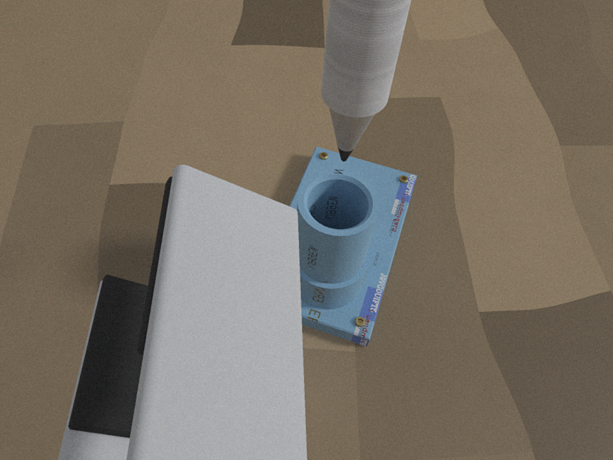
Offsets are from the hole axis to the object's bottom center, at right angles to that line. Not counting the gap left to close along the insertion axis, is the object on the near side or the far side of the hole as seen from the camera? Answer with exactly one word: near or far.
near
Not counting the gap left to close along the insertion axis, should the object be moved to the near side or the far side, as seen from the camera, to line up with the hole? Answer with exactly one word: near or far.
far
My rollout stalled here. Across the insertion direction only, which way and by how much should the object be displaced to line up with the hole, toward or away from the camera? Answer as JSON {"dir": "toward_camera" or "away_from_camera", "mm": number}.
{"dir": "away_from_camera", "mm": 0.7}
